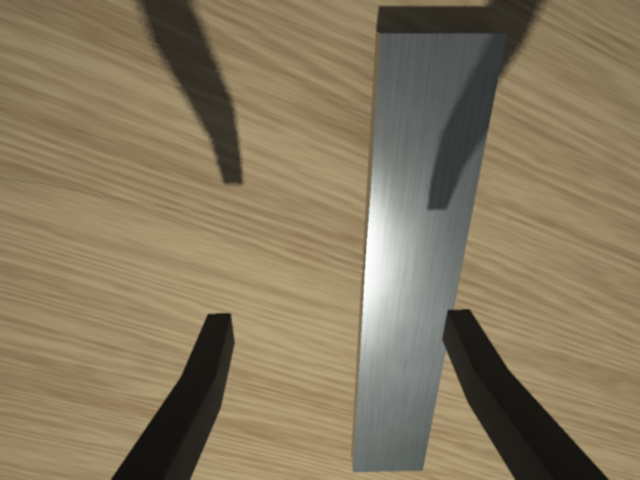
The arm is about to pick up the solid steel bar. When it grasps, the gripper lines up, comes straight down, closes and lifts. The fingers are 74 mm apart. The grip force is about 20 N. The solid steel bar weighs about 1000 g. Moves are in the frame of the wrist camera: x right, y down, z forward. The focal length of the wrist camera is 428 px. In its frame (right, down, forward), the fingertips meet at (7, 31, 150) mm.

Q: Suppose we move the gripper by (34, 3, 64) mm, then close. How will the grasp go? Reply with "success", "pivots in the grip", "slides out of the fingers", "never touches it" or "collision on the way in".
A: success

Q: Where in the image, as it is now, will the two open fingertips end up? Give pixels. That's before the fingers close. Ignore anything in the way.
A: (326, 307) and (473, 304)

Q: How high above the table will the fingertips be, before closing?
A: 6 mm
